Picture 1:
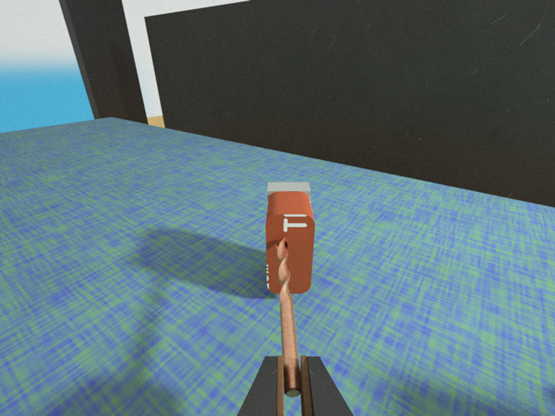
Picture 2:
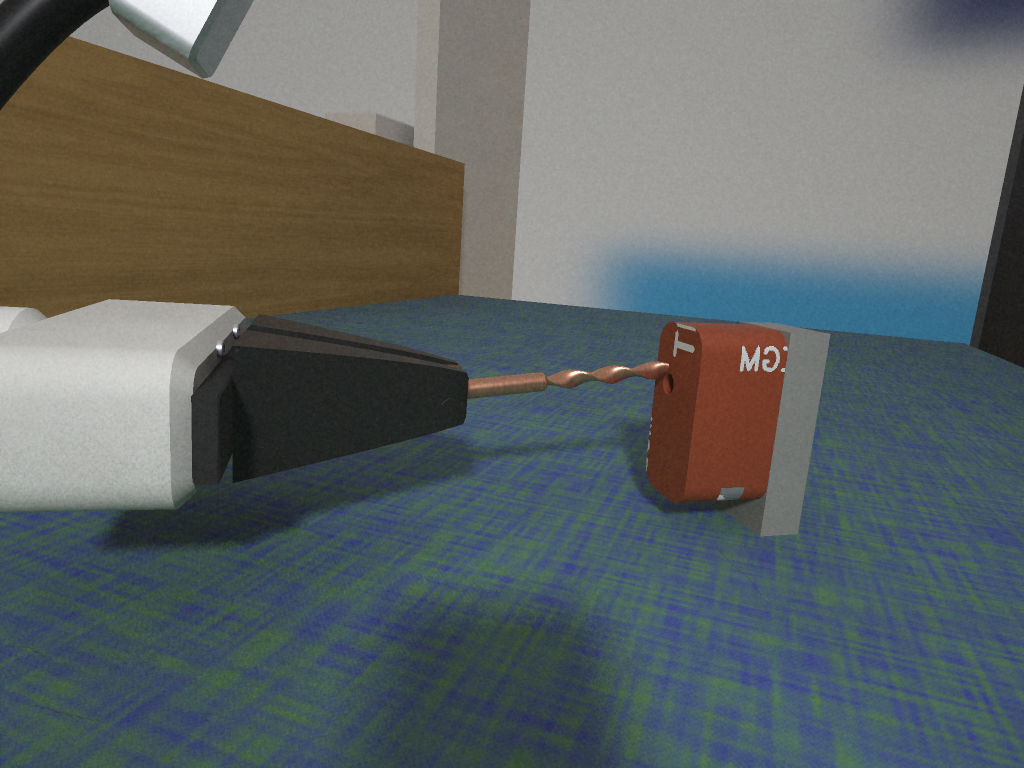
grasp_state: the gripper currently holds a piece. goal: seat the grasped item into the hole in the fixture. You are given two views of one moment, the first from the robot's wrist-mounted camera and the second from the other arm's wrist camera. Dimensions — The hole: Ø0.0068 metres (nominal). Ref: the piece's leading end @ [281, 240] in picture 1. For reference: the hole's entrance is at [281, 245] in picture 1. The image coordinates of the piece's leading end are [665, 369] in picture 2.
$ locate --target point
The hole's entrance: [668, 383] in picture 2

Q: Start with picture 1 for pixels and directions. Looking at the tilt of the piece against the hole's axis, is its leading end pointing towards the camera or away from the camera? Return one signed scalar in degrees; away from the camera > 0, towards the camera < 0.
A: -6
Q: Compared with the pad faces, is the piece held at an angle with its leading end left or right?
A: Left
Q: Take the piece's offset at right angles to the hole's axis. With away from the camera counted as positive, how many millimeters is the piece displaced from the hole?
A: -5 mm
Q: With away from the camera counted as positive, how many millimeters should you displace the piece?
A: 5 mm
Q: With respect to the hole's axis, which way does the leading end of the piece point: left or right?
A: Left
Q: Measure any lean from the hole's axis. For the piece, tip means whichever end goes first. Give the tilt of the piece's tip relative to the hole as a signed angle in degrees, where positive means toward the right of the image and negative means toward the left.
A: -2°
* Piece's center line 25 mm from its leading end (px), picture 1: [284, 269]
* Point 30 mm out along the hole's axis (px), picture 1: [282, 277]
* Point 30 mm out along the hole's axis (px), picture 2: [593, 383]
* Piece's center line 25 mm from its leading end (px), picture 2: [603, 375]
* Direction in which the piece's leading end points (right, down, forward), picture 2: [0.95, -0.10, 0.29]
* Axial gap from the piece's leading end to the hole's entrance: 2 mm
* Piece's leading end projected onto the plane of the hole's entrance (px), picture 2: [669, 369]
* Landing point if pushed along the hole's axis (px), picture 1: [281, 238]
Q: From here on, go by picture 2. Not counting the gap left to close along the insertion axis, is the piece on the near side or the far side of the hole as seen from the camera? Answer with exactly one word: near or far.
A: near
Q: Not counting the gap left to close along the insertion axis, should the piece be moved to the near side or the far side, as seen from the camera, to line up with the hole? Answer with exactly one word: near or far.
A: far
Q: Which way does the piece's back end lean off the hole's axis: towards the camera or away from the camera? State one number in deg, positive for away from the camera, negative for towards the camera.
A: -1
